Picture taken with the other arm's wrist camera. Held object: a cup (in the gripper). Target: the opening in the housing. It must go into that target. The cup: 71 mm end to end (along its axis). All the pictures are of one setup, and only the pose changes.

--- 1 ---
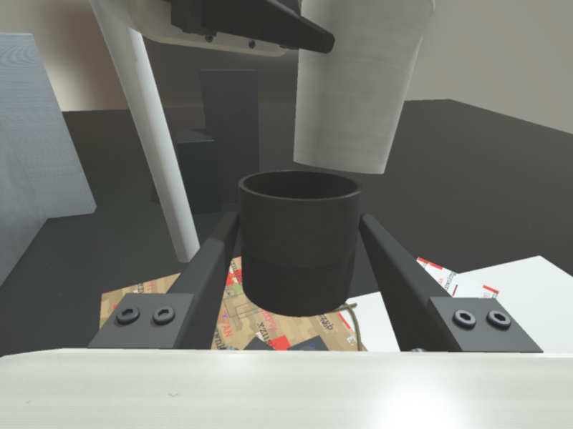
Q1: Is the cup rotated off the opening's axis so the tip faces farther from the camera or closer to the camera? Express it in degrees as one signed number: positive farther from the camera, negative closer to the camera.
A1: -6
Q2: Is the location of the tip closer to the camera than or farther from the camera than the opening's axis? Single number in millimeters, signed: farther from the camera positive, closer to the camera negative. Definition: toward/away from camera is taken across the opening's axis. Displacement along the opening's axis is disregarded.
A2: 12
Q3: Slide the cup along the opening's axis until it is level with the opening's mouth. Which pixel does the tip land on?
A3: (336, 178)
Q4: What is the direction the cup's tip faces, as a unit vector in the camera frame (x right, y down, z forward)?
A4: [-0.12, 0.96, 0.25]

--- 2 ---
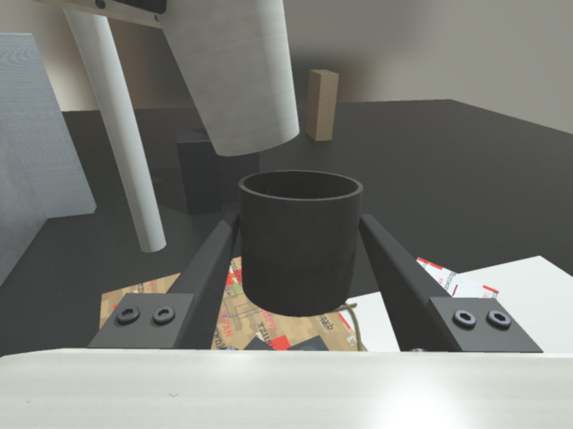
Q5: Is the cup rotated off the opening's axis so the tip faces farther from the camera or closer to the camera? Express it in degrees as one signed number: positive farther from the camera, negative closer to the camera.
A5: 8
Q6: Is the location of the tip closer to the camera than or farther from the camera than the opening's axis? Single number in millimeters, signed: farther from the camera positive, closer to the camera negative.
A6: 23
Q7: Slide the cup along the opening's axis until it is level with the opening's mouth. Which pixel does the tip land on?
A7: (257, 172)
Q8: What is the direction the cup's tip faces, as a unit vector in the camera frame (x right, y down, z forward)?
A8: [0.22, 0.86, 0.47]

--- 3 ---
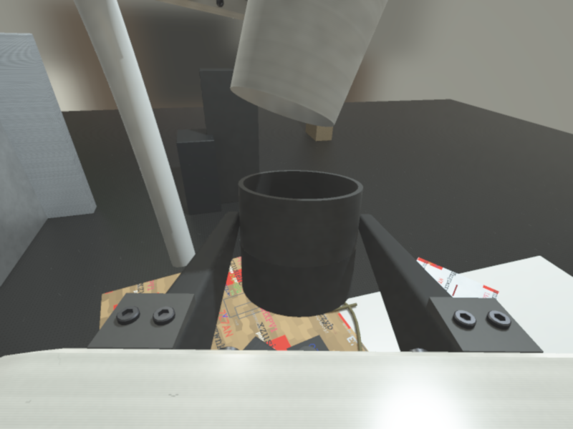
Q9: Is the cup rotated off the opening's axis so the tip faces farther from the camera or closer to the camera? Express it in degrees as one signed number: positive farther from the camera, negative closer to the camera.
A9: -9
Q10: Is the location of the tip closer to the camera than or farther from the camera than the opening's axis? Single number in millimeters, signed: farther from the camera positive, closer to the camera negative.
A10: -7
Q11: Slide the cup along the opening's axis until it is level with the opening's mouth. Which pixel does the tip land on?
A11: (281, 185)
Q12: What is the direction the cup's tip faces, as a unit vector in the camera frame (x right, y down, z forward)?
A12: [-0.32, 0.93, 0.18]

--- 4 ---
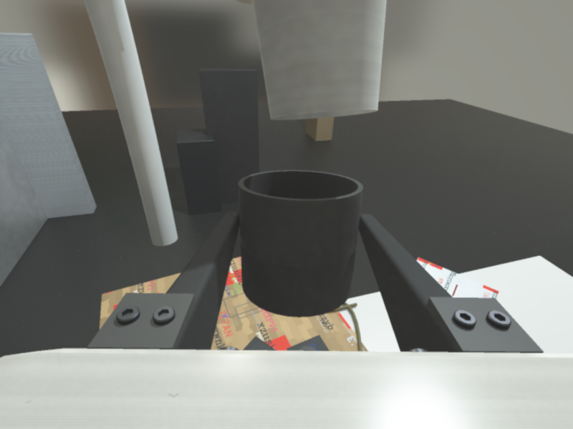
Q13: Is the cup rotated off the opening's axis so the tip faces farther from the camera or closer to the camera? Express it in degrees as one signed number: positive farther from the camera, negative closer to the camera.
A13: -4
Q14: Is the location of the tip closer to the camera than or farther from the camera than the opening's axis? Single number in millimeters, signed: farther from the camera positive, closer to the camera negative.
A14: -4
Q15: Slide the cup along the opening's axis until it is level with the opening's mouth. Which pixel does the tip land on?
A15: (318, 185)
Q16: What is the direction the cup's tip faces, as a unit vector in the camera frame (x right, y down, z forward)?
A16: [0.07, 0.96, 0.26]

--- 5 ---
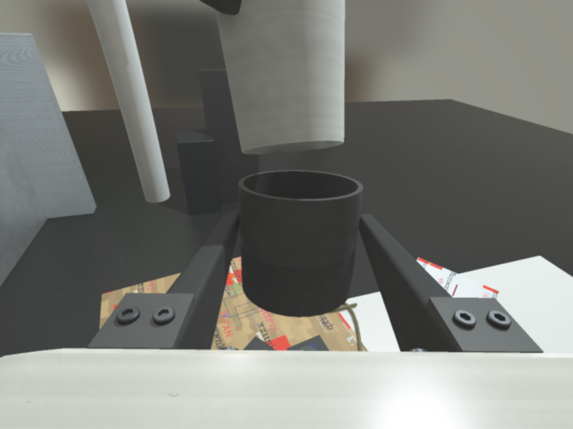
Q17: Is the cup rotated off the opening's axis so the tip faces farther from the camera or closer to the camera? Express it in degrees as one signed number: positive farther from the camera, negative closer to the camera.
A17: -12
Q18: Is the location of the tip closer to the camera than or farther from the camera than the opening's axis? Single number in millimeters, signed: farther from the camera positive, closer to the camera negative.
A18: -4
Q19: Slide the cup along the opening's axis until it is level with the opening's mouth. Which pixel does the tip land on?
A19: (291, 184)
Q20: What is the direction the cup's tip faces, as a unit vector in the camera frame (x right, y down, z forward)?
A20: [0.09, 0.99, 0.13]

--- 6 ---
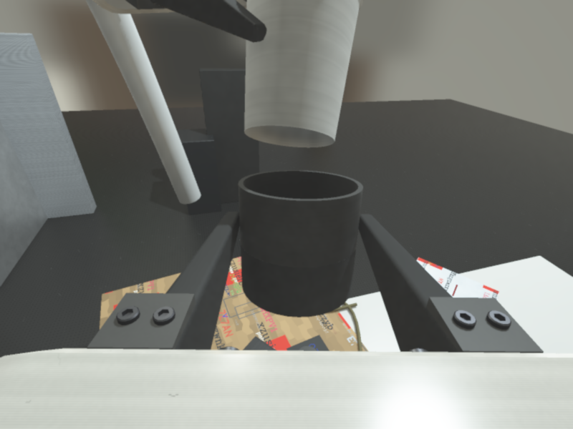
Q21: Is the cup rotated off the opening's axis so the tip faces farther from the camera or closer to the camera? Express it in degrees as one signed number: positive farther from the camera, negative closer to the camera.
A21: -18
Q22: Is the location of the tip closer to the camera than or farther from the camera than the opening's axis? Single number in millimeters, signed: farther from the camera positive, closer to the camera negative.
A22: 14
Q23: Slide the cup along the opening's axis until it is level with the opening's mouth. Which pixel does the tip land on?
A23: (288, 175)
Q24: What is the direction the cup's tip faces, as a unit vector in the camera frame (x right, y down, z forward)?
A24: [-0.10, 0.99, 0.04]

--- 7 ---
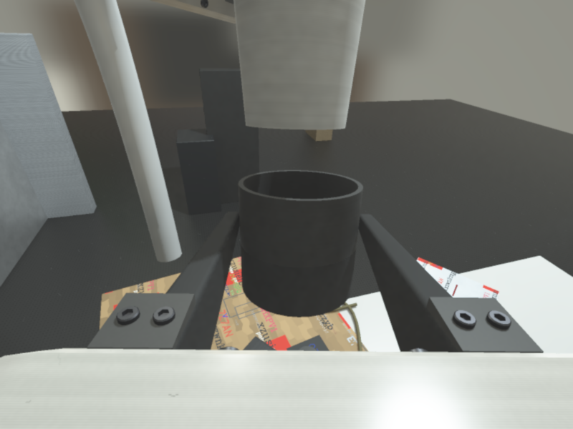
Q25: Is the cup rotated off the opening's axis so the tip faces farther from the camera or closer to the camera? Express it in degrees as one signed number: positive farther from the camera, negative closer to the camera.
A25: 0
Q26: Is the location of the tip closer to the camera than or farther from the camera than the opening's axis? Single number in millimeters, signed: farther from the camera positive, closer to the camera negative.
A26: 3
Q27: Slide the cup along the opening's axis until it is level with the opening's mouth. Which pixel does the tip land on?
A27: (293, 180)
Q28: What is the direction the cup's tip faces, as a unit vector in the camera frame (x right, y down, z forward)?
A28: [-0.02, 0.94, 0.34]

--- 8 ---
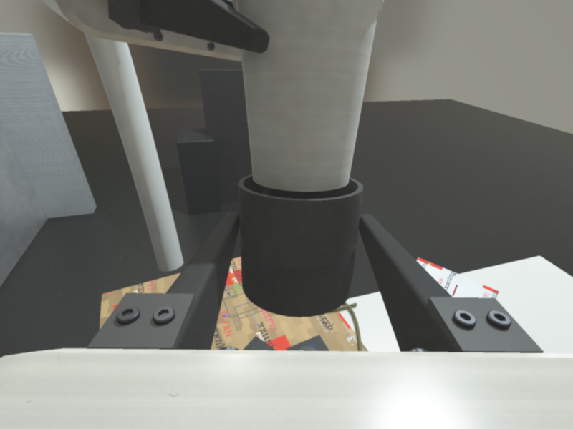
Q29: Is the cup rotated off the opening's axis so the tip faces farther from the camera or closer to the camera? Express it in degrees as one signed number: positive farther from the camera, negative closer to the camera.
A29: 0
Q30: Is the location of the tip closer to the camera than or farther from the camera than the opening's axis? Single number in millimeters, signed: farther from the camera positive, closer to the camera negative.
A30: 0
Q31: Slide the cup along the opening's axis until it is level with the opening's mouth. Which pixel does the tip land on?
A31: (300, 182)
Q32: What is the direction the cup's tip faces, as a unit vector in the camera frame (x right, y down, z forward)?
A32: [-0.02, 0.94, 0.34]
